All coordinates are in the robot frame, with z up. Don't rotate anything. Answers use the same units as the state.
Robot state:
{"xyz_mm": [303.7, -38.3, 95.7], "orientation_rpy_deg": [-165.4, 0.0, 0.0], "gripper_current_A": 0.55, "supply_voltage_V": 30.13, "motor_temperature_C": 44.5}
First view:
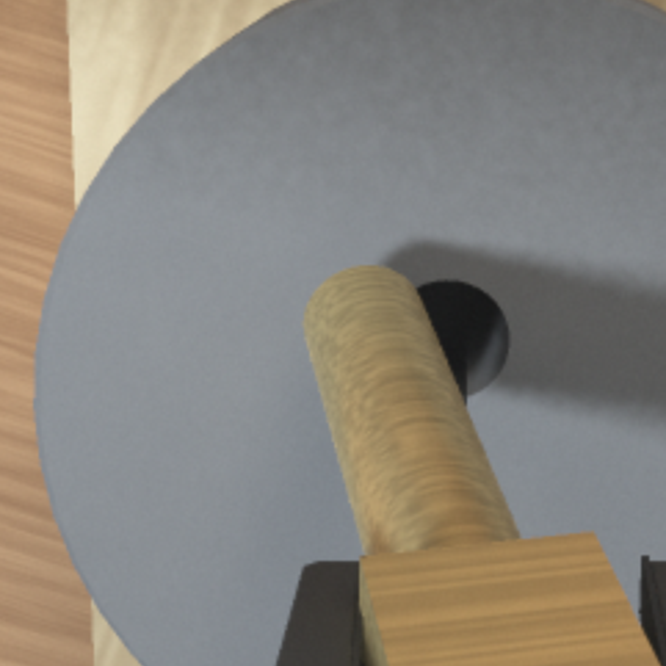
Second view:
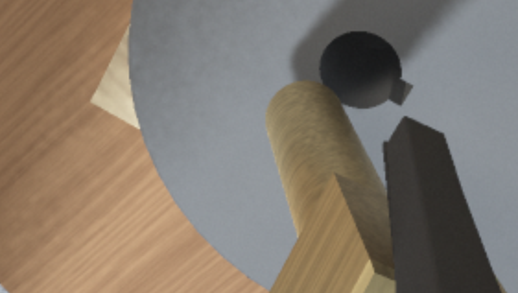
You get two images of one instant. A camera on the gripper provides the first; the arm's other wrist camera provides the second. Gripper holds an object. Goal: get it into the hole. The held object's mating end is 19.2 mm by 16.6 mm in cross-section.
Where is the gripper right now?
[303.7, -38.3, 95.7]
